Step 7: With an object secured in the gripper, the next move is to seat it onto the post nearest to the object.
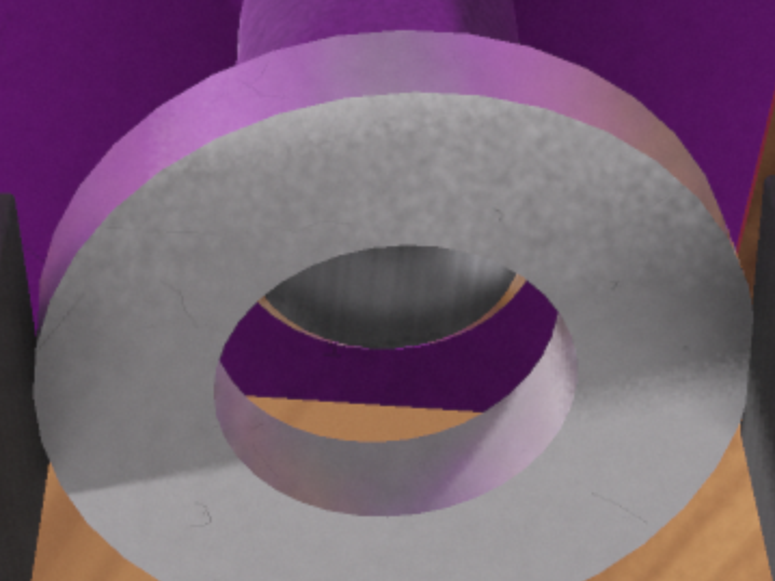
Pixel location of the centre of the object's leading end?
x=385, y=314
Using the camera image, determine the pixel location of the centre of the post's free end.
x=383, y=245
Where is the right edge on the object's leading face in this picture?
x=728, y=289
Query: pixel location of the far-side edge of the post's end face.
x=386, y=348
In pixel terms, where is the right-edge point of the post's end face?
x=522, y=243
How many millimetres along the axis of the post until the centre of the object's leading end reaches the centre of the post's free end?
4.4 mm
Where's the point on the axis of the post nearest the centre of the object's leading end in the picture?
x=385, y=309
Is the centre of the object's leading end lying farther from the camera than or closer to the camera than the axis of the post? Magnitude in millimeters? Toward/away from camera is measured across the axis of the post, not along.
0.3 mm farther
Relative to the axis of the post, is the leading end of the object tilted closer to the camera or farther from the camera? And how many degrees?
1° farther
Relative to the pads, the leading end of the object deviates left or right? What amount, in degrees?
5° left
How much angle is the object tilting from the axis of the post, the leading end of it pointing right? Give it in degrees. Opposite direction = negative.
-5
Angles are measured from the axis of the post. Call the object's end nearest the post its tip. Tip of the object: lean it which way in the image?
Right
